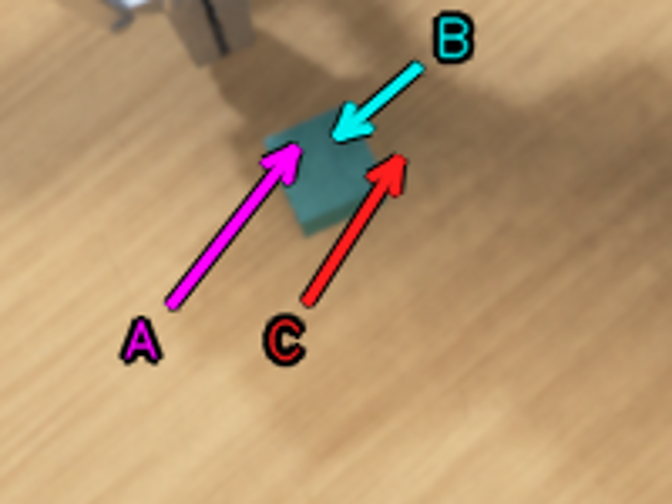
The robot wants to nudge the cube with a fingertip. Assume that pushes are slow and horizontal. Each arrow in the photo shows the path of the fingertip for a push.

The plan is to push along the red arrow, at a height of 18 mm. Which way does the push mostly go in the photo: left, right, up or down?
up

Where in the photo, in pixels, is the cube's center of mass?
(326, 172)

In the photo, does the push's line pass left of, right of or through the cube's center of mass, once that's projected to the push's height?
Right of it

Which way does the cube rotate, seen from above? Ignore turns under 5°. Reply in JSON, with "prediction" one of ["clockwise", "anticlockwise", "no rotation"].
{"prediction": "anticlockwise"}
